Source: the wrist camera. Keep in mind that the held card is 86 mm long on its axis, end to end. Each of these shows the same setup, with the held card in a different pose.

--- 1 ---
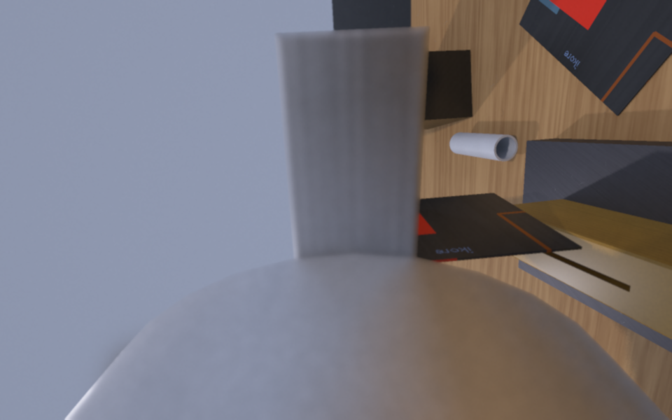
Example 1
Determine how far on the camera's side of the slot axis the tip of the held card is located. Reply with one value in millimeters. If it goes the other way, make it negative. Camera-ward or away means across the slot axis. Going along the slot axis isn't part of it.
-4.2
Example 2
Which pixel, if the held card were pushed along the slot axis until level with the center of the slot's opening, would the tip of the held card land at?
(536, 214)

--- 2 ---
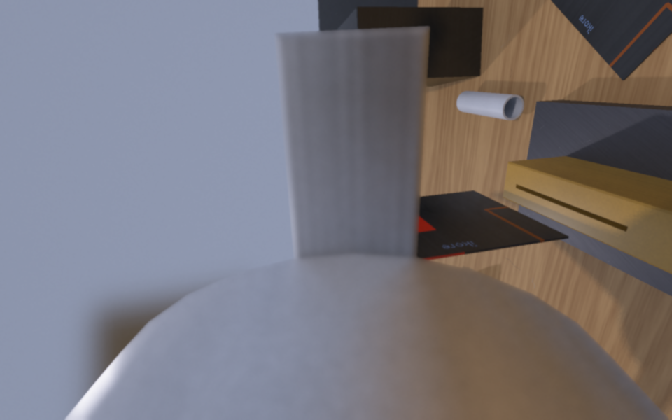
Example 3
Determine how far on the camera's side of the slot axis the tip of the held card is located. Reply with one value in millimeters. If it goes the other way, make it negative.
0.0
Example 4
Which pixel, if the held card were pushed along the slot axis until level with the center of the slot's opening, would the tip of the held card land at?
(562, 203)

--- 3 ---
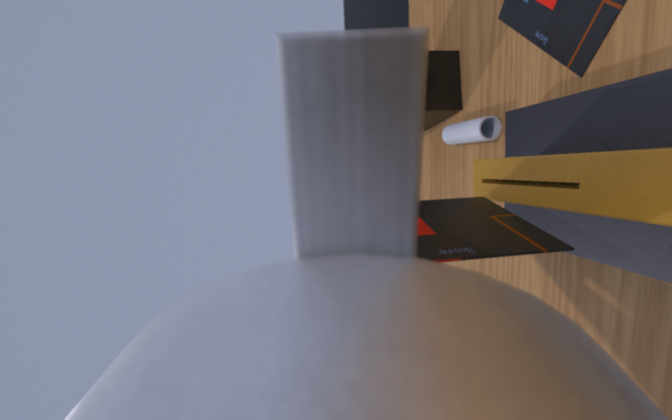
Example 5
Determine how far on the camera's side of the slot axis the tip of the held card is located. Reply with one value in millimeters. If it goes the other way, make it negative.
0.1
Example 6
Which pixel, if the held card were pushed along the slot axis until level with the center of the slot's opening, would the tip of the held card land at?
(523, 218)

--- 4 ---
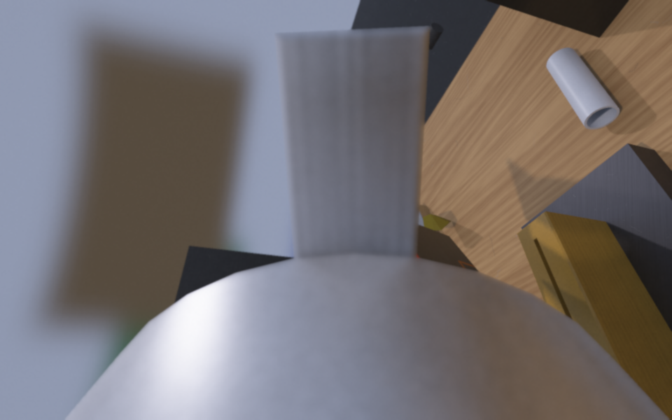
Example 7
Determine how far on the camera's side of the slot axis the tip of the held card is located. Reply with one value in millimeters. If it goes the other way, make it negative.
-19.6
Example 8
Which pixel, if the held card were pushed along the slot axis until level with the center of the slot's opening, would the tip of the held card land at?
(523, 277)

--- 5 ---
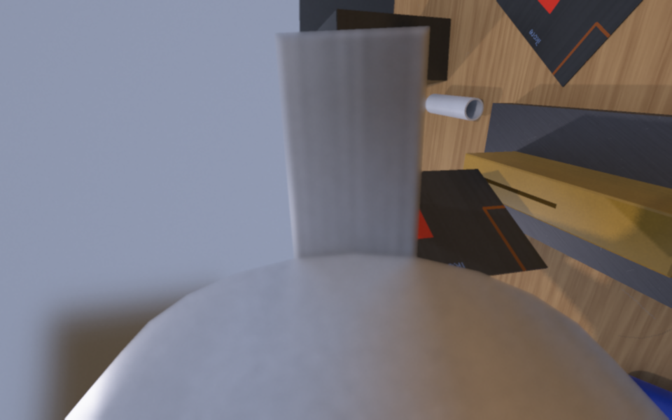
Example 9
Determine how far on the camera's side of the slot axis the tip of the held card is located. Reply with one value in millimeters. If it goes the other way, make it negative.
20.1
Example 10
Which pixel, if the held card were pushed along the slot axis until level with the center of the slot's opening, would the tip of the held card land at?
(544, 209)

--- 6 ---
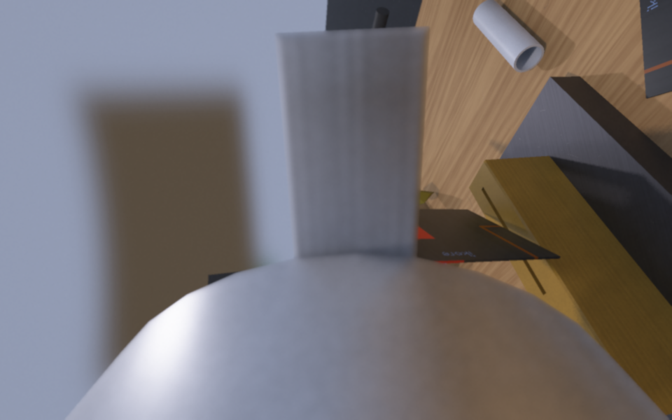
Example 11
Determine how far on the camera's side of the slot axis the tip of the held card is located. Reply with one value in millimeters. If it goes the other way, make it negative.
2.6
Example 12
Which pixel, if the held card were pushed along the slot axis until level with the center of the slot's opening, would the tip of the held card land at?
(513, 229)

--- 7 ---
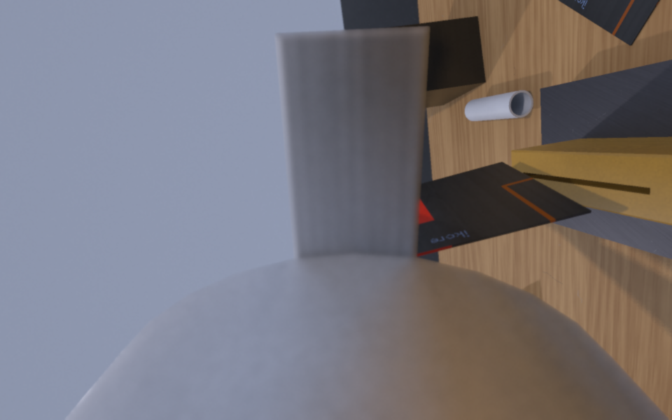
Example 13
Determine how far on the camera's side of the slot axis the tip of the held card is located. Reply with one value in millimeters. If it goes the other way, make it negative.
2.2
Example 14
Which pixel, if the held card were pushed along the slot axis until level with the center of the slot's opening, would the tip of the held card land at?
(576, 175)

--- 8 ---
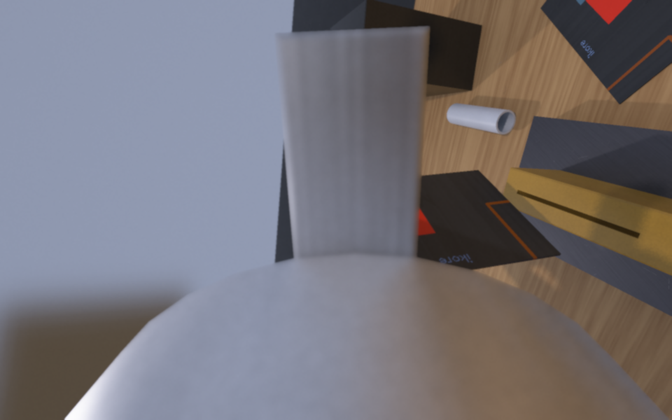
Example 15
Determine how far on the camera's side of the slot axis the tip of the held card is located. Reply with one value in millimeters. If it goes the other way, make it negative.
-2.9
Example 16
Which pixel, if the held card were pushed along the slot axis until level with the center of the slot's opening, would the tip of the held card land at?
(561, 207)
